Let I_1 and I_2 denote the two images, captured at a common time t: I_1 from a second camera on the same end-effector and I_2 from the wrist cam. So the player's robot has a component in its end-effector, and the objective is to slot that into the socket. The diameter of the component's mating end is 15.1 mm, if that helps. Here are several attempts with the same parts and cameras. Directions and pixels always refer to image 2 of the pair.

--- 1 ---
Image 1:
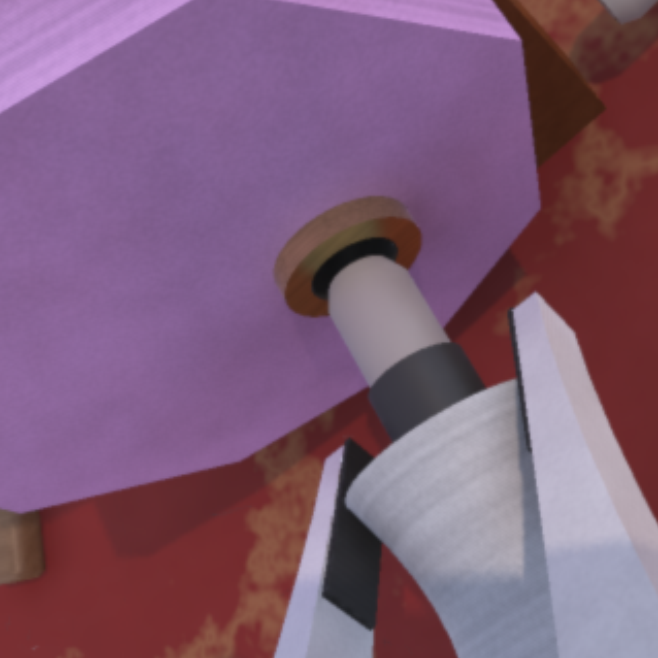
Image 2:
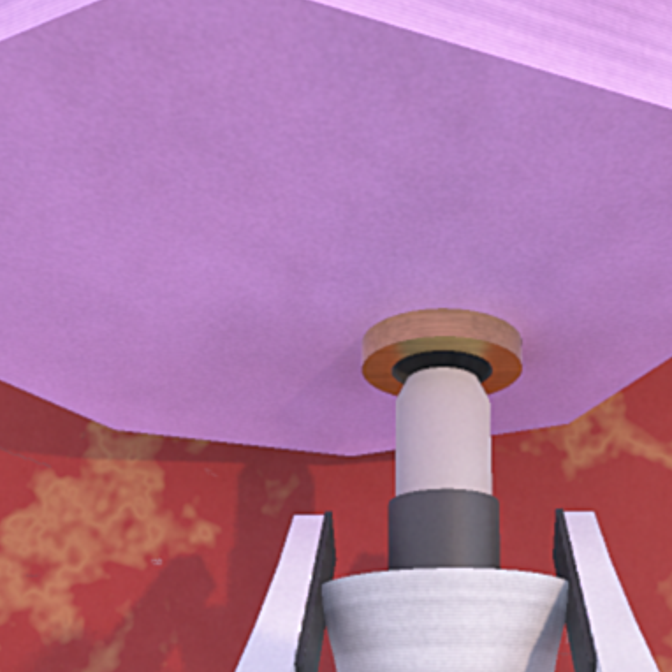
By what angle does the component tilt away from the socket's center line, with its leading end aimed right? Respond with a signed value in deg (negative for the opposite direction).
0
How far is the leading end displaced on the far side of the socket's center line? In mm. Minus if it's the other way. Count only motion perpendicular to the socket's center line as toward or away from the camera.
0
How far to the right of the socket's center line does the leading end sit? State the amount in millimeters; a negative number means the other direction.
0
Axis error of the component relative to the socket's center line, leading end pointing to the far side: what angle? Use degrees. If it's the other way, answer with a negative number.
0
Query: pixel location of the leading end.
(442, 382)
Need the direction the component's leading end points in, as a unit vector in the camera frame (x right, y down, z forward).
[-0.01, -0.98, 0.21]

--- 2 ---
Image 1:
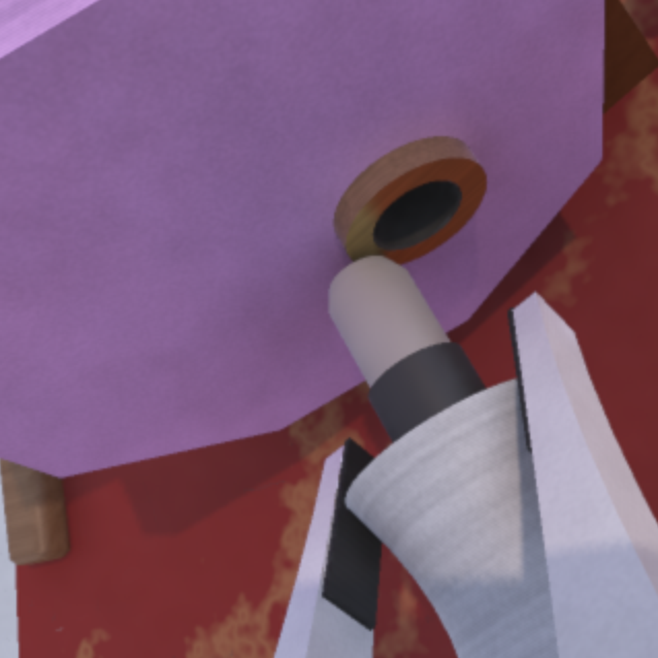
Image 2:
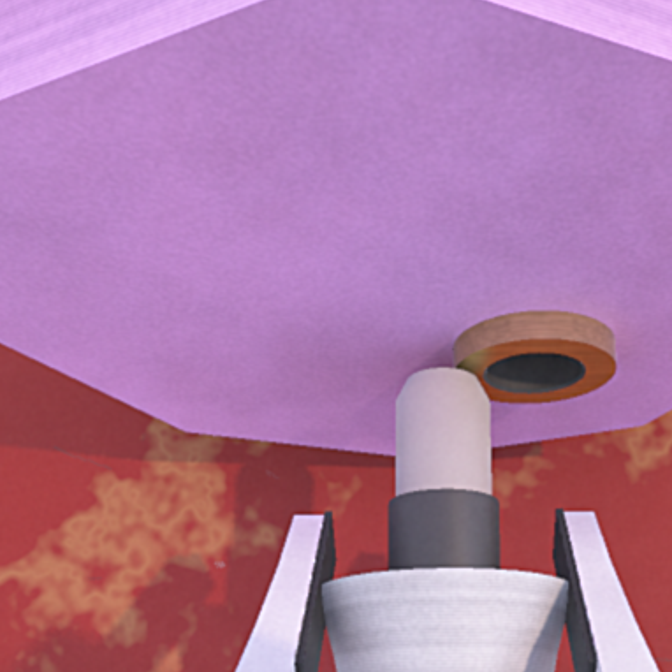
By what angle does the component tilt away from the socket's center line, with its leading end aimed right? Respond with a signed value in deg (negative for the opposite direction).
0
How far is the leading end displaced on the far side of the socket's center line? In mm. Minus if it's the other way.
0
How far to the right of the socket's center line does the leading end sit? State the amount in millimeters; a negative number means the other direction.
-15
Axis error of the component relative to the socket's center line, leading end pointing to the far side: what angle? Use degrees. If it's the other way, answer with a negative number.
0
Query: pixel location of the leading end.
(442, 382)
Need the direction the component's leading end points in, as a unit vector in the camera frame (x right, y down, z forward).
[-0.01, -0.98, 0.21]

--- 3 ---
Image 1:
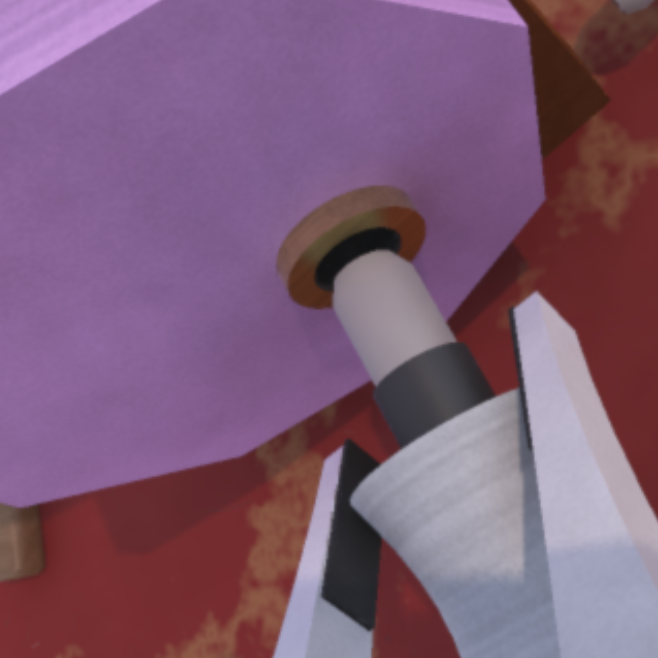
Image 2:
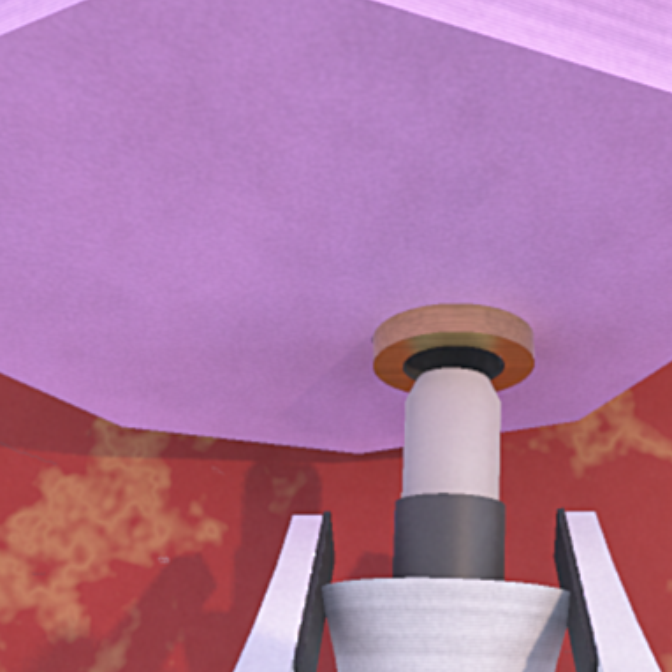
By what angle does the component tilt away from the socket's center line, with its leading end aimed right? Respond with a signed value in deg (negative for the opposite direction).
2
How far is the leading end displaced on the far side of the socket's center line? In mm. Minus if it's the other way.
0
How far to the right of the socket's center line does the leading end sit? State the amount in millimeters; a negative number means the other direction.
0
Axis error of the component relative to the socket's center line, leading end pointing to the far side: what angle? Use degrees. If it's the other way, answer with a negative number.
-3
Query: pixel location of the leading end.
(453, 381)
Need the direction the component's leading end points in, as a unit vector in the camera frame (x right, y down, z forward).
[0.03, -0.99, 0.16]

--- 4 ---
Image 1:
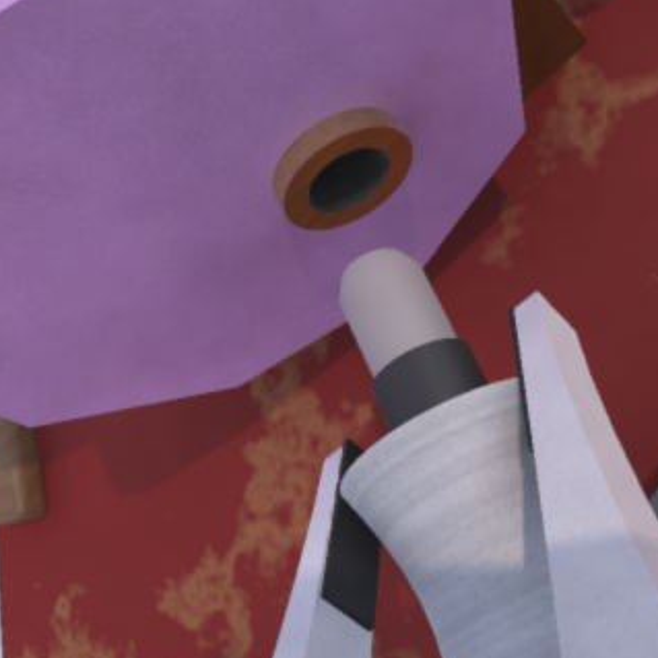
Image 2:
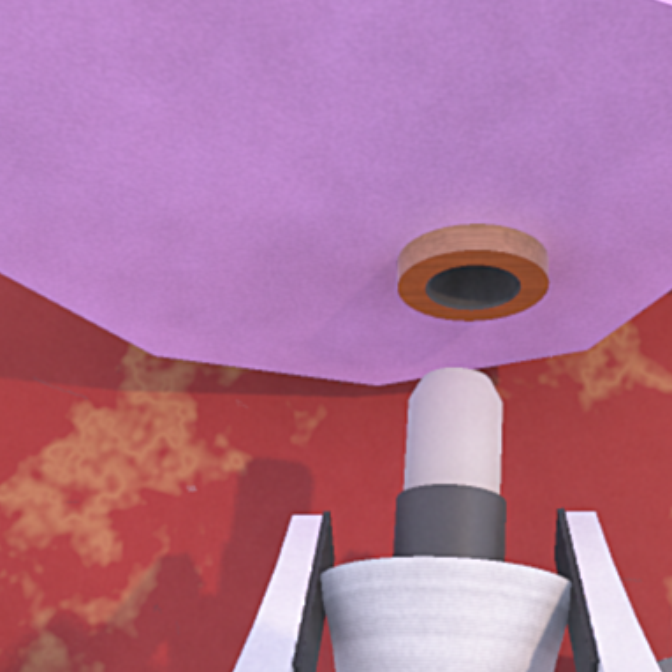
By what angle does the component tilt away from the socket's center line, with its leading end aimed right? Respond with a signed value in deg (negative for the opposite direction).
3
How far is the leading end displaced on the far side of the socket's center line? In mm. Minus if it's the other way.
-5
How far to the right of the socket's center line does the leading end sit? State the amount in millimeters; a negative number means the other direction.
-3
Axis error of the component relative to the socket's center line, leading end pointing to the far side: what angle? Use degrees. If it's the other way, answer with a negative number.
4
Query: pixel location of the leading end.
(456, 383)
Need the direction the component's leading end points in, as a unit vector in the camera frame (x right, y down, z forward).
[0.04, -0.96, 0.26]

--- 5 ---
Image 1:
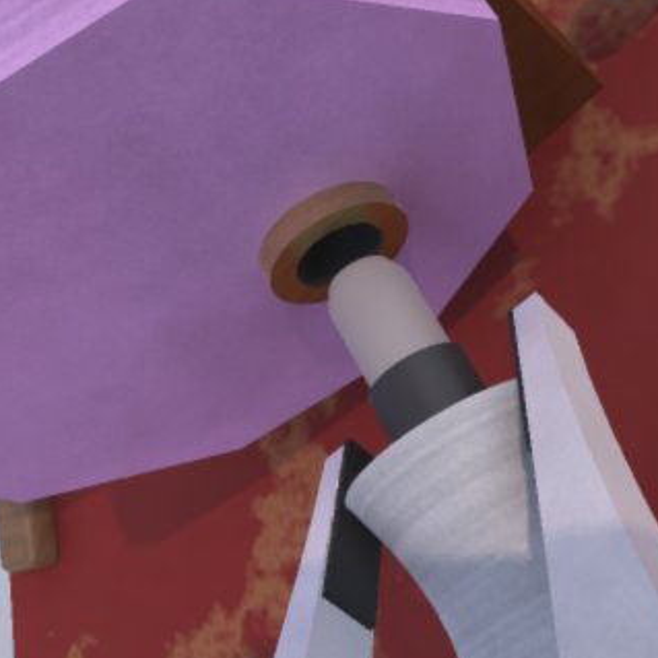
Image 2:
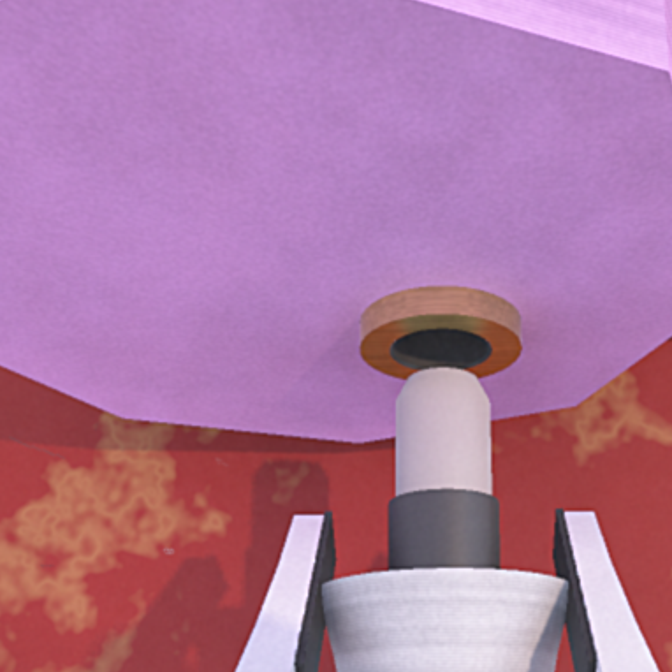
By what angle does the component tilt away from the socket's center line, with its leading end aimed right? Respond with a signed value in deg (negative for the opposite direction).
0
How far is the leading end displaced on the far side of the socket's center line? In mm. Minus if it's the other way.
2
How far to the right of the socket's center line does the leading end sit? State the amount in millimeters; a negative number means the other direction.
0
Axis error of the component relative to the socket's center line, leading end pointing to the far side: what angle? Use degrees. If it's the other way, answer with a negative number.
0
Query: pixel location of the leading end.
(442, 382)
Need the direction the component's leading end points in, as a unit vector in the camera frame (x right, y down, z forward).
[-0.01, -0.98, 0.21]
